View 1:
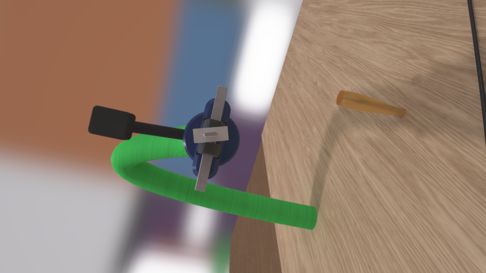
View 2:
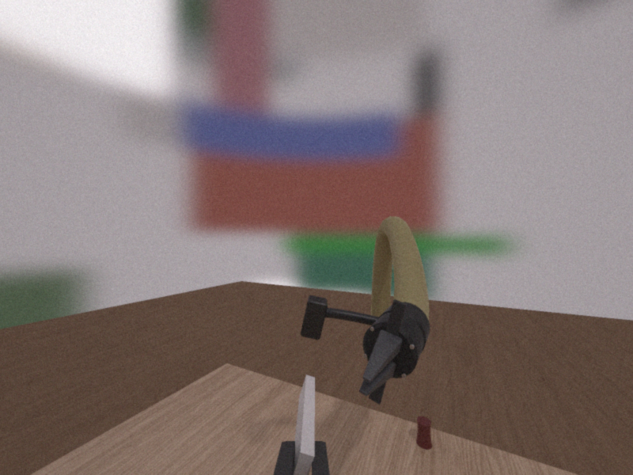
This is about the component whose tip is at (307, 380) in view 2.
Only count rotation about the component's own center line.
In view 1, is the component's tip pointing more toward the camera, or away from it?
Toward

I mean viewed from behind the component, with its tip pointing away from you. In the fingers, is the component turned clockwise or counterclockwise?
Clockwise

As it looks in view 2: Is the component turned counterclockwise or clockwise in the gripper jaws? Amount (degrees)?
Clockwise, 17 deg

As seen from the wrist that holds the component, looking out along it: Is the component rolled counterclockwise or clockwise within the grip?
Clockwise
